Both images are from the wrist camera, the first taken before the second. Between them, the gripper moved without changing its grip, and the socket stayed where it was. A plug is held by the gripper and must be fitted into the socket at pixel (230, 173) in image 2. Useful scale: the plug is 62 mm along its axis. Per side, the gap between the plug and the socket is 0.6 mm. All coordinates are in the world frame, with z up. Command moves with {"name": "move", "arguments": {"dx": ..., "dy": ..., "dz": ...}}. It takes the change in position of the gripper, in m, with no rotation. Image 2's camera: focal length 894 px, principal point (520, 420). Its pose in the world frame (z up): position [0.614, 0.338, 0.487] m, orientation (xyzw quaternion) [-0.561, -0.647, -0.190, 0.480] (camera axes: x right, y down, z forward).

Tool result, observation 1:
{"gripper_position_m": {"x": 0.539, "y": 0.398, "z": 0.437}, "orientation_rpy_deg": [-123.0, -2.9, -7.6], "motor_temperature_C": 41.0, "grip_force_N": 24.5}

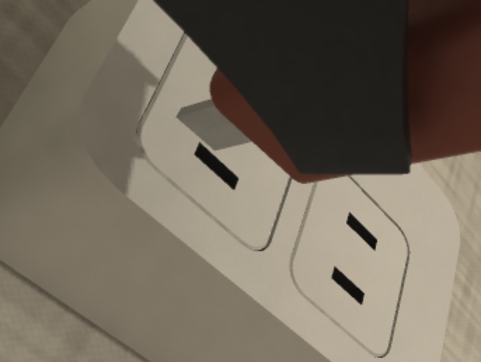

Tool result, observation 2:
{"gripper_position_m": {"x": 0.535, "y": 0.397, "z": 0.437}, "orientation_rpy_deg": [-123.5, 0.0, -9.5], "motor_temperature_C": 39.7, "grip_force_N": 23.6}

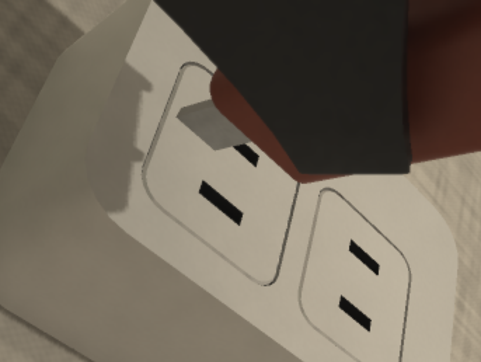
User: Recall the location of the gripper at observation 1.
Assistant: {"x": 0.539, "y": 0.398, "z": 0.437}
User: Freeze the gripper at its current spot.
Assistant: {"name": "move", "arguments": {"dx": 0.000, "dy": 0.000, "dz": 0.000}}
